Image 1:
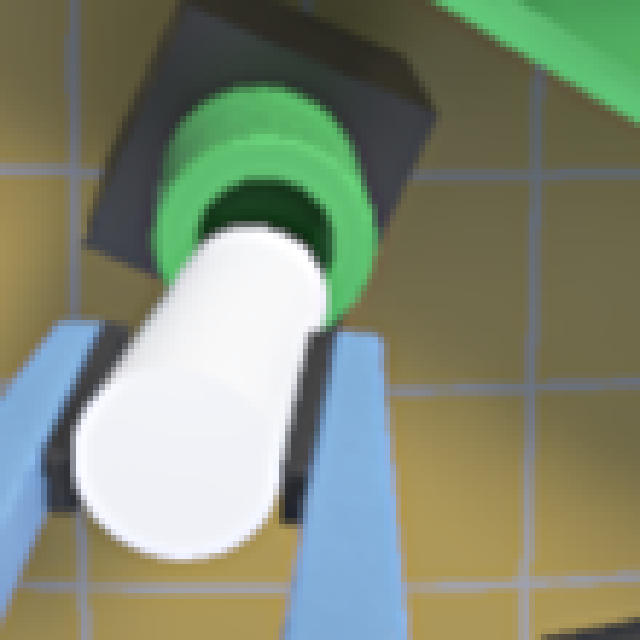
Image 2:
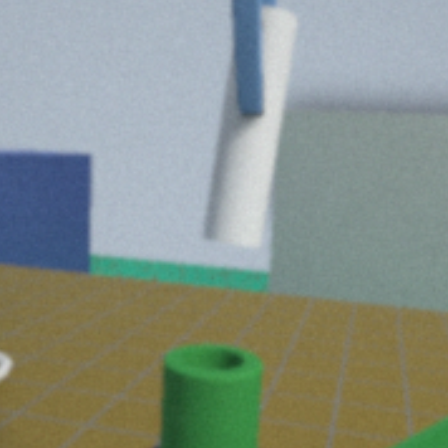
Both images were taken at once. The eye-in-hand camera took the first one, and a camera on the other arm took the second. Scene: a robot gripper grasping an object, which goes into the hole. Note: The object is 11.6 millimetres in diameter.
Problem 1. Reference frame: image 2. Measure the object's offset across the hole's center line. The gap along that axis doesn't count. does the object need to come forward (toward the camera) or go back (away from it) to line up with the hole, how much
forward, 1 mm
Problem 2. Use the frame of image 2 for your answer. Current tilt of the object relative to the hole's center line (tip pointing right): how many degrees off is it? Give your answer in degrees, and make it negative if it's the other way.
-6
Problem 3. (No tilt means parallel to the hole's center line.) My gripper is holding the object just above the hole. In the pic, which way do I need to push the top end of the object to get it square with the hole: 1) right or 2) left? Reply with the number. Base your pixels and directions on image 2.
2
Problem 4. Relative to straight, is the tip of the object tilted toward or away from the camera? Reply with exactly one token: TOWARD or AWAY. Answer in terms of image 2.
TOWARD
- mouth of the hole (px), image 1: (265, 243)
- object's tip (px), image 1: (251, 299)
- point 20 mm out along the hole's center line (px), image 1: (271, 309)
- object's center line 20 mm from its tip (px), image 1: (223, 361)
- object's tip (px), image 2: (231, 242)
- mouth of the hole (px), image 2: (213, 358)
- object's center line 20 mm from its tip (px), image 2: (247, 141)
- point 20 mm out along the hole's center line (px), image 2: (218, 261)
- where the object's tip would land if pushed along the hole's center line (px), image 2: (224, 357)
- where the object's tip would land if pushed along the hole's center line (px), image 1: (247, 222)
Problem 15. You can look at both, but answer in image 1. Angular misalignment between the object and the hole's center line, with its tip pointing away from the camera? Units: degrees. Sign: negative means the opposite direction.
+5
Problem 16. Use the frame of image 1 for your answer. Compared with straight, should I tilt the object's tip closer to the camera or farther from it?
Closer to the camera.
